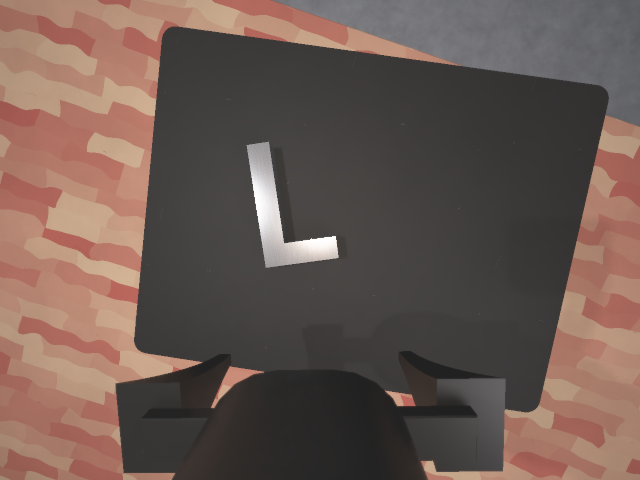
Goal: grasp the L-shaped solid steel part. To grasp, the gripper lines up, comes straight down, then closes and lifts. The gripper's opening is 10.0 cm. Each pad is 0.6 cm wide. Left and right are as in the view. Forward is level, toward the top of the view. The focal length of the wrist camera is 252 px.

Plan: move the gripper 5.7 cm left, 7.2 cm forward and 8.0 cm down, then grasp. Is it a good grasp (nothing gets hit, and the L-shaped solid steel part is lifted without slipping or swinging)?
Yes.

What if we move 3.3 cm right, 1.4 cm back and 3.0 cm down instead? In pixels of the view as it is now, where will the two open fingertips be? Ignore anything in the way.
(292, 355) and (432, 353)

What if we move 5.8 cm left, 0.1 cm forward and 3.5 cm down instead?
(172, 330) and (306, 327)

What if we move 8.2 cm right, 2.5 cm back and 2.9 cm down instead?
(361, 371) and (503, 369)

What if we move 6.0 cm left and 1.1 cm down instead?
(146, 348) and (299, 345)

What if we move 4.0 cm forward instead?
(229, 293) and (400, 289)

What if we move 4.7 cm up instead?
(189, 419) and (431, 416)

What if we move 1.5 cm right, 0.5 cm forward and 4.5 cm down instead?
(271, 320) and (401, 318)

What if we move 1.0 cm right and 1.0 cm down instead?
(252, 350) and (410, 347)
